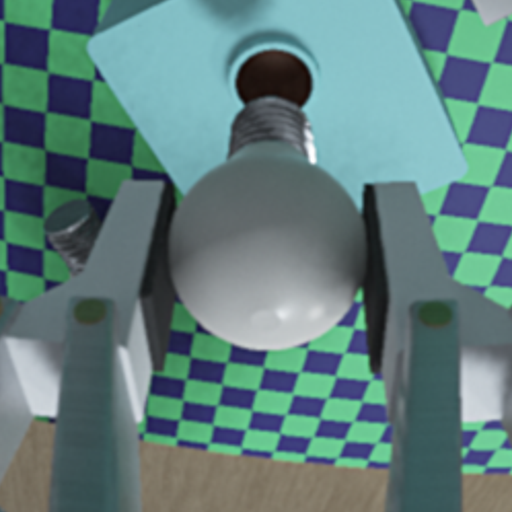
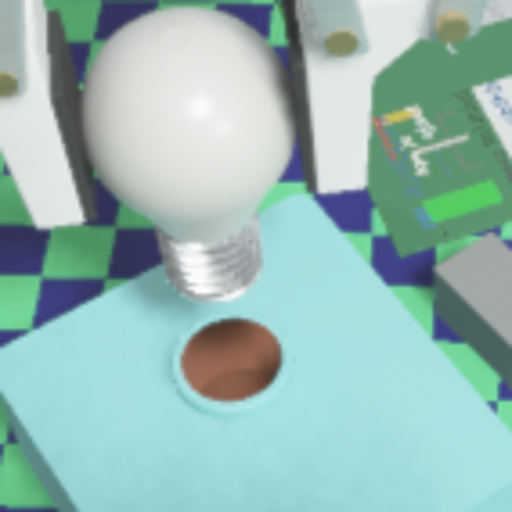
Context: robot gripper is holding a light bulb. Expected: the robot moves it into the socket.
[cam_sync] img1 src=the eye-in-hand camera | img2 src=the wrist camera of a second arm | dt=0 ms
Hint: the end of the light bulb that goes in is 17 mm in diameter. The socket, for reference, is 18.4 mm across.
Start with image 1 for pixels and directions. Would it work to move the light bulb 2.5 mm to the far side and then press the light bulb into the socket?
Yes. It's already straight, so go ahead.
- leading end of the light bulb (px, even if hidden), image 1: (271, 131)
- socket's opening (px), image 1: (274, 84)
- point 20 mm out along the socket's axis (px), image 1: (271, 130)
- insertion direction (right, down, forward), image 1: [0.00, -0.46, 0.89]
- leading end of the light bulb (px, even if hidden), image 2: (214, 265)
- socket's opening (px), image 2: (231, 359)
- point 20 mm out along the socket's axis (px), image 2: (219, 293)
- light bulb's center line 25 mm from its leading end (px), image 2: (198, 168)
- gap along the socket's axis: 24.6 mm
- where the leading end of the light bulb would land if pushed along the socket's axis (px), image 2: (230, 347)
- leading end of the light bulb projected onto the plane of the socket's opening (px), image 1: (273, 74)
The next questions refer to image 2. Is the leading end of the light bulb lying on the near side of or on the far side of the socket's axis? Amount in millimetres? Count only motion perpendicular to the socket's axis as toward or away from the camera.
2.5 mm to the far side
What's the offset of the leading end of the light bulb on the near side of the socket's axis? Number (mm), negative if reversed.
-2.5
